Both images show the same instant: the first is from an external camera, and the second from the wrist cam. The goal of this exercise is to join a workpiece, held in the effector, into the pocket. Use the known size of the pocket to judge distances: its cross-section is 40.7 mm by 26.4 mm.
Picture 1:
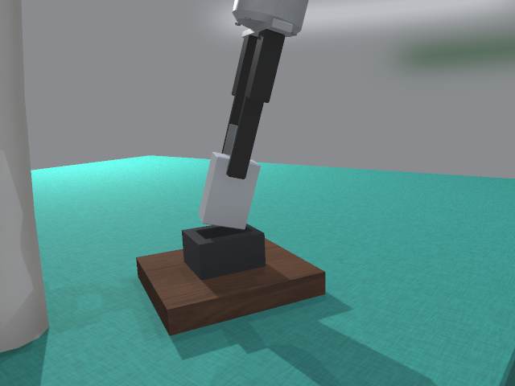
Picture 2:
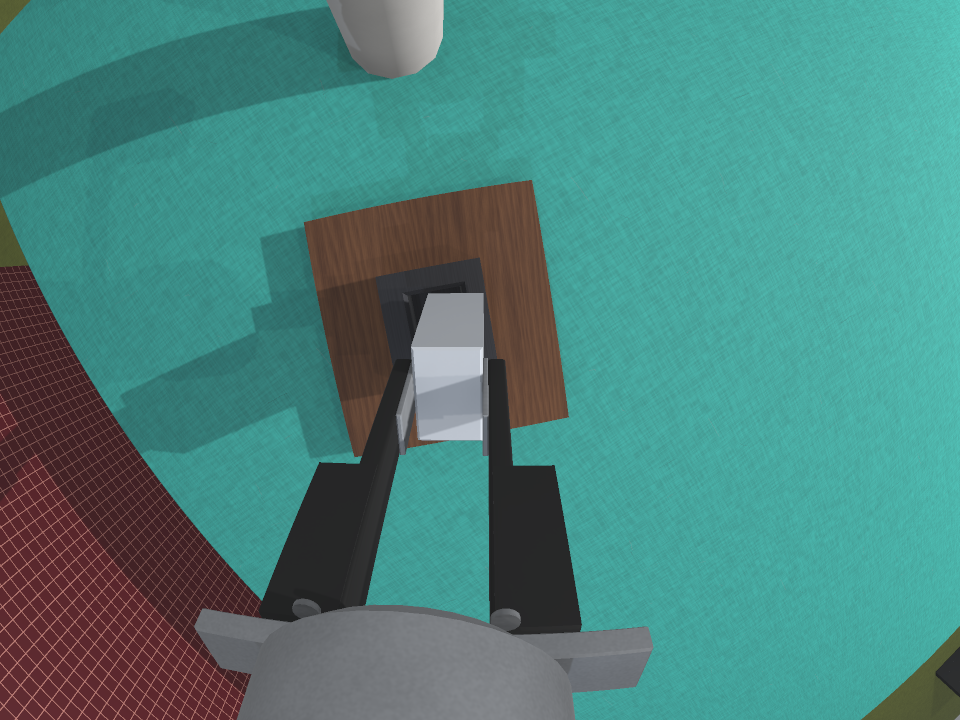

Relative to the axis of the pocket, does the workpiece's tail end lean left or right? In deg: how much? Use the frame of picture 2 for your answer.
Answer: left, 5°

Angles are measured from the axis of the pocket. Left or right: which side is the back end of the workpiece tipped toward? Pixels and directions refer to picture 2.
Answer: Left

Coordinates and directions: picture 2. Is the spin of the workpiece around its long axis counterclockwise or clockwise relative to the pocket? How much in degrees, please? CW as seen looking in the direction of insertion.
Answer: clockwise, 9°

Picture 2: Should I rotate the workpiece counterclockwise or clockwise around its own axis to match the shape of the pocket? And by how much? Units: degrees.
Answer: counterclockwise, 9°

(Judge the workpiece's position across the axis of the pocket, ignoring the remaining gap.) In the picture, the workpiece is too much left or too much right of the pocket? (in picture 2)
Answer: Too much right

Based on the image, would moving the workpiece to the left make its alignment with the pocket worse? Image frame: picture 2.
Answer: No

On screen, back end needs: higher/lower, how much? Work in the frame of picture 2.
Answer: Higher, 15°

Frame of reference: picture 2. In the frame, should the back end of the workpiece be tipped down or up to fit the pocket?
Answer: up

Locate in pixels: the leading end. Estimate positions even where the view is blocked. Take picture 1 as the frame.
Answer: x=221, y=222

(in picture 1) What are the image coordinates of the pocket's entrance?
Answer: x=223, y=230

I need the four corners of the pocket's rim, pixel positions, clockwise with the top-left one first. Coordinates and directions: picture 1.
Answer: x=197, y=230, x=238, y=224, x=250, y=230, x=207, y=238

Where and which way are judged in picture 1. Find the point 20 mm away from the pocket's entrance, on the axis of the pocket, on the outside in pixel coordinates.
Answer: x=222, y=209

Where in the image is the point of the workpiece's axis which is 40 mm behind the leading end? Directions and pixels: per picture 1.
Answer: x=230, y=180

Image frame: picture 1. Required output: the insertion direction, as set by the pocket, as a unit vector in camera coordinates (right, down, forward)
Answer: [0.04, 0.98, 0.19]

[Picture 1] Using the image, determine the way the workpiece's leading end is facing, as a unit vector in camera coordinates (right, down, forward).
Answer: [-0.24, 0.95, 0.20]

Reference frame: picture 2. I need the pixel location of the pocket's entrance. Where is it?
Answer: x=441, y=332

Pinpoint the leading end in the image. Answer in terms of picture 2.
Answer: x=456, y=332

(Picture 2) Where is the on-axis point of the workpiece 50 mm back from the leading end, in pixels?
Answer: x=450, y=382

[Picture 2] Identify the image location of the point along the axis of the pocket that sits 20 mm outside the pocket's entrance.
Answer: x=441, y=338

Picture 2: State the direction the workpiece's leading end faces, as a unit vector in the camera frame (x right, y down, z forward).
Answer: [0.00, -0.44, 0.90]

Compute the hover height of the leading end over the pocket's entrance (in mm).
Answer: 6.1 mm

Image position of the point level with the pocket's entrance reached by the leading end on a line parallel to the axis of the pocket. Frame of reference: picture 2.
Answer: x=456, y=330

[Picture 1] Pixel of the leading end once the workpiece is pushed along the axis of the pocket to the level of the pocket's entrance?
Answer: x=221, y=228
